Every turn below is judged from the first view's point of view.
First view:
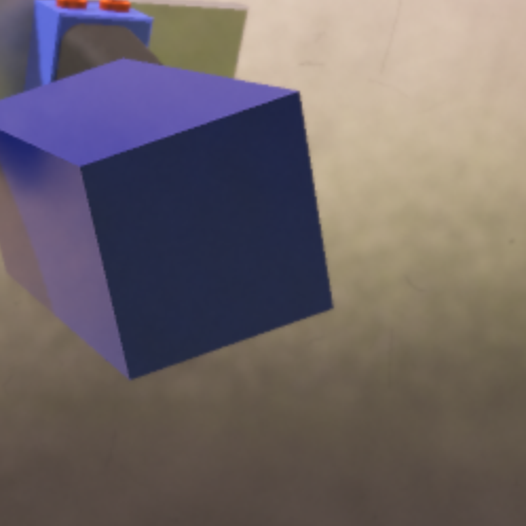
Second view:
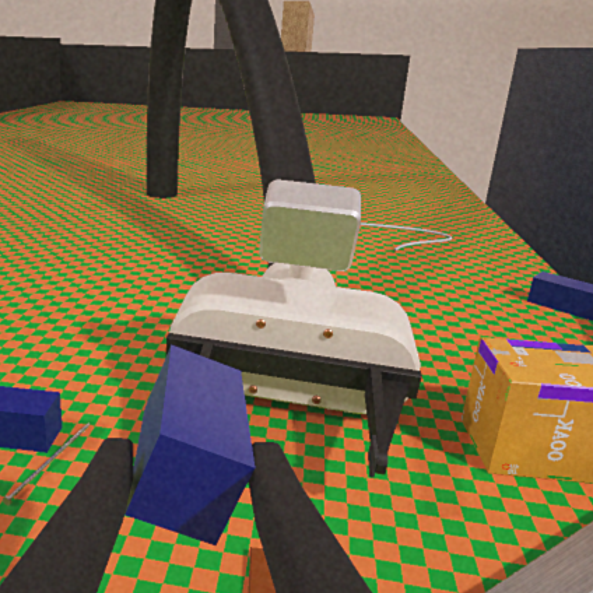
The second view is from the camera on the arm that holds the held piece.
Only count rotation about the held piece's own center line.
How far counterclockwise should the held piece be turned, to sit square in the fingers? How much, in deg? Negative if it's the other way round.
-20

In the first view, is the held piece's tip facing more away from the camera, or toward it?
Toward

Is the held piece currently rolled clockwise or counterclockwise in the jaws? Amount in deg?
Counterclockwise, 20°
